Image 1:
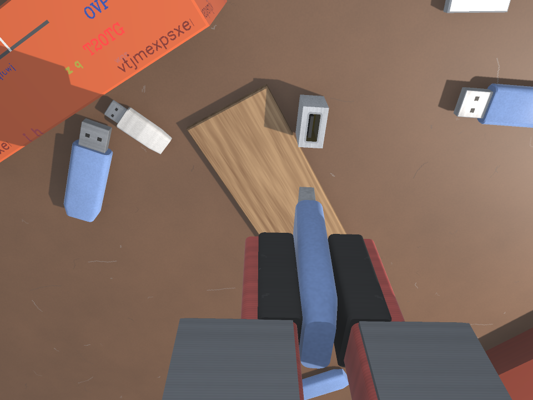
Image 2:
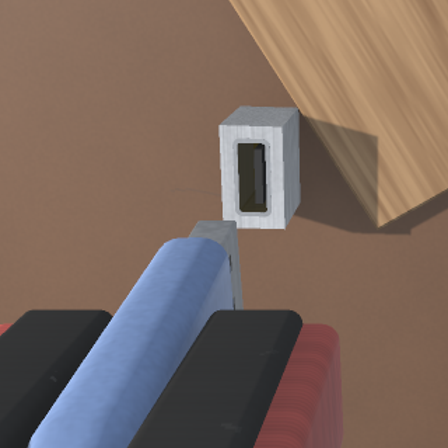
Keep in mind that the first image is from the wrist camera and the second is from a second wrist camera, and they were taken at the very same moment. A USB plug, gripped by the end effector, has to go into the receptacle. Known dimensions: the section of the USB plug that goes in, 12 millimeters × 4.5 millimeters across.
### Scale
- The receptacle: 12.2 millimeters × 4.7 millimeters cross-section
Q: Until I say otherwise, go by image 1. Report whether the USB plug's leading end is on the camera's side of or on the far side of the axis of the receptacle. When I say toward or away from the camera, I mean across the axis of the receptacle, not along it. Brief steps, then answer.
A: Image 1: tip at (305, 203), receptacle at (313, 128)
Image 2: tip at (221, 267), receptacle at (252, 178)
Let g be the gap along the axis, d the offset away from image 1's camera, and s the offset to the right in image 1
s ≈ -9.0 mm
In image 1 it looks 21.4 mm out along the axis: 0.39 g + 0.92 d + 0.06 s = 21.4
In image 2 it looks 10.5 mm out along the axis: 0.35 g - 0.51 d + 0.79 s = 10.5
Solving: g = 52.6 mm, d = 1.6 mm
=> far side
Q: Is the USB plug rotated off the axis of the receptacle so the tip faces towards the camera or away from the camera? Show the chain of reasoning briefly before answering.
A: Tip at (305, 203)
50 mm back along its center line: (316, 331)
If it were straight, that would be at (328, 337)
The difference has a component of 7.6 px towards the camera
At about 3.26 px/mm, that's 7.6 / 3.26 = 2.3 mm
Its back end leans asin(2.3 / 50) = 3° that way, so its tip points away from the camera
=> away
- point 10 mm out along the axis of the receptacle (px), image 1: (316, 137)
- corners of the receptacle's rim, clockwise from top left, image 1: (309, 113), (320, 114), (316, 141), (305, 141)
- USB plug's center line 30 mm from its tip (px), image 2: (155, 399)
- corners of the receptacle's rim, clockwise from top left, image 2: (237, 142), (265, 143), (267, 212), (239, 211)
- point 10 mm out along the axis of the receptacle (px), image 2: (238, 195)
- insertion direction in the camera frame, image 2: [0.00, -0.28, 0.96]
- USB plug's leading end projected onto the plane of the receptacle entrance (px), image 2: (298, 154)
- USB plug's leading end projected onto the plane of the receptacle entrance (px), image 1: (293, 136)
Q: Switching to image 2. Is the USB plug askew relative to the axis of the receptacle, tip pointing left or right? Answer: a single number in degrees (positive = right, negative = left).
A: -3
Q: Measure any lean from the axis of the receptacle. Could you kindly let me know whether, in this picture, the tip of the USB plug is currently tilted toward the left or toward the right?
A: The tip is tilted toward the left.
